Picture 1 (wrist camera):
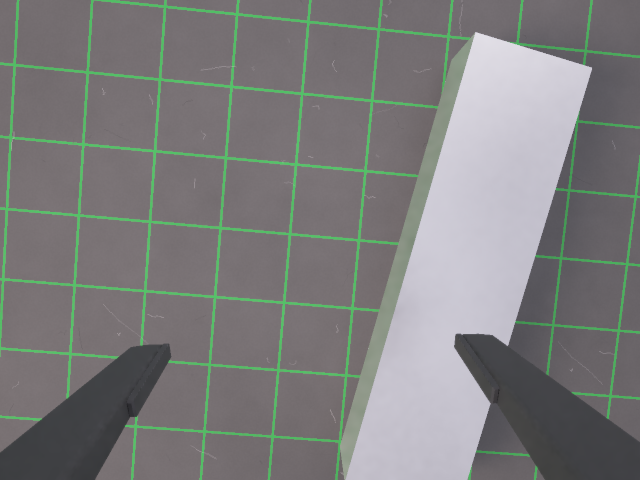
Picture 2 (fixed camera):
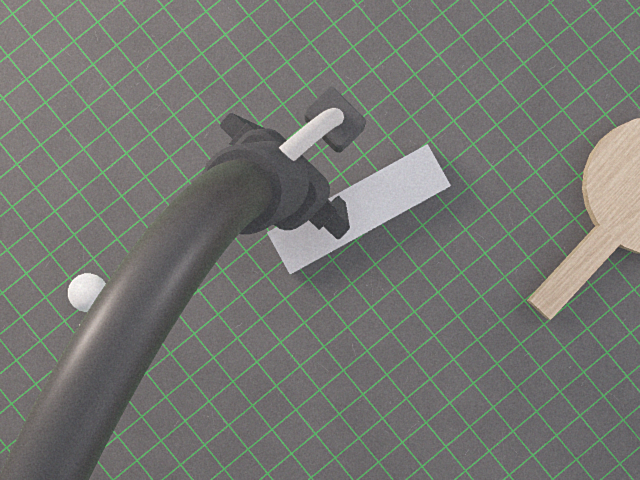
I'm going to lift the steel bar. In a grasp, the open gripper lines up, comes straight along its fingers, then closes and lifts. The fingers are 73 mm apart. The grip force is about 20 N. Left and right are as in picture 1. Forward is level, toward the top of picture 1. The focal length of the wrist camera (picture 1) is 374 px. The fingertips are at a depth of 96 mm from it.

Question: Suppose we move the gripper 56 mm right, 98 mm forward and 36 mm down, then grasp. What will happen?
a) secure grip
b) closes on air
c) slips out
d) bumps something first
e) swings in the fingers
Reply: b

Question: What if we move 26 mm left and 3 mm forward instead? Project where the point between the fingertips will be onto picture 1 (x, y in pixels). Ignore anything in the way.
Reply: (213, 334)
